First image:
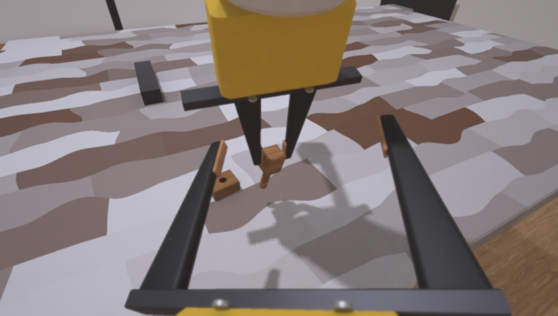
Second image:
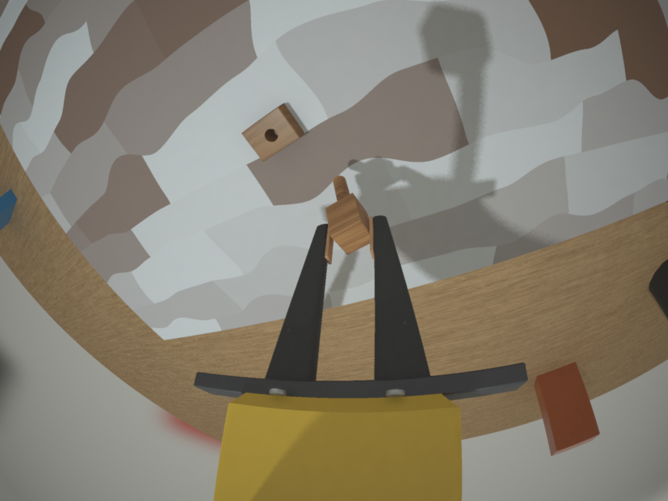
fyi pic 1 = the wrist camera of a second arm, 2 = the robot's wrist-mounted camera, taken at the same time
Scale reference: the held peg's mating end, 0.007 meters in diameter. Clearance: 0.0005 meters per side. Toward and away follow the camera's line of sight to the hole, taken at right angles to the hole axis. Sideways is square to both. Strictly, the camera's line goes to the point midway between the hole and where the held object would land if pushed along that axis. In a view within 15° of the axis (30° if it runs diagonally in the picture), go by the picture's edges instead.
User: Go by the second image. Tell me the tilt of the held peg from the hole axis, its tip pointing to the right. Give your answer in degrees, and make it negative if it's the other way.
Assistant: -14.6

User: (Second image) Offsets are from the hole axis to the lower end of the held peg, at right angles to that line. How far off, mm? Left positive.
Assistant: -44.7 mm

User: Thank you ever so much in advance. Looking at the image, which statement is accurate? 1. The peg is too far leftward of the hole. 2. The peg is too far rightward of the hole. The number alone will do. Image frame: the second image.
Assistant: 2
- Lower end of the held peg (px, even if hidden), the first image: [262, 186]
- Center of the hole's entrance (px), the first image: [223, 180]
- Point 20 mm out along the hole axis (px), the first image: [220, 164]
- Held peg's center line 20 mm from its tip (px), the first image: [267, 172]
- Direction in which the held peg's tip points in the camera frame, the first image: [-0.24, 0.66, 0.71]
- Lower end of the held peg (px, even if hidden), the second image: [339, 180]
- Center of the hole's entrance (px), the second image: [271, 135]
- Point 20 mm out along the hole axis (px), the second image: [260, 146]
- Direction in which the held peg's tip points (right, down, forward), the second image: [-0.12, -0.71, 0.69]
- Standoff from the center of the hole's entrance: 12.2 mm
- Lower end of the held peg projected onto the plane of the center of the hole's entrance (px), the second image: [340, 171]
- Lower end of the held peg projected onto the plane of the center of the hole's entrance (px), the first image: [262, 195]

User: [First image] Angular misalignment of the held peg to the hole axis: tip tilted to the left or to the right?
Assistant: Left

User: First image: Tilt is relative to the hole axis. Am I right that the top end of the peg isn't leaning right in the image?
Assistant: No
